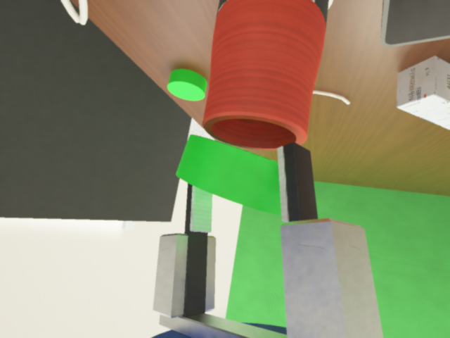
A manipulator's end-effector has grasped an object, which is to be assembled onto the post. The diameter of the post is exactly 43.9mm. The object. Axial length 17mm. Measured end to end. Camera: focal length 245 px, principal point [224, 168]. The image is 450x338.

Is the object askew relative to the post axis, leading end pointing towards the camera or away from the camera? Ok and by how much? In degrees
10.8 degrees towards

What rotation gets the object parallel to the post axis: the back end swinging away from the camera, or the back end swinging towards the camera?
towards

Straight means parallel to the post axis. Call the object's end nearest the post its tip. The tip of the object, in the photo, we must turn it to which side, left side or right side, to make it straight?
left

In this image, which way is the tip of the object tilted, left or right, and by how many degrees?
Right, 10.8 degrees
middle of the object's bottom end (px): [245, 154]
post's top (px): [252, 135]
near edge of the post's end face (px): [256, 116]
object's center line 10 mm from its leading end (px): [237, 176]
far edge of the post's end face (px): [250, 148]
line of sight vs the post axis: 71.6 degrees
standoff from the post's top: 8.1 mm
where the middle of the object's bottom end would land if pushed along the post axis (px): [247, 136]
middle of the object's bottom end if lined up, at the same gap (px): [249, 154]
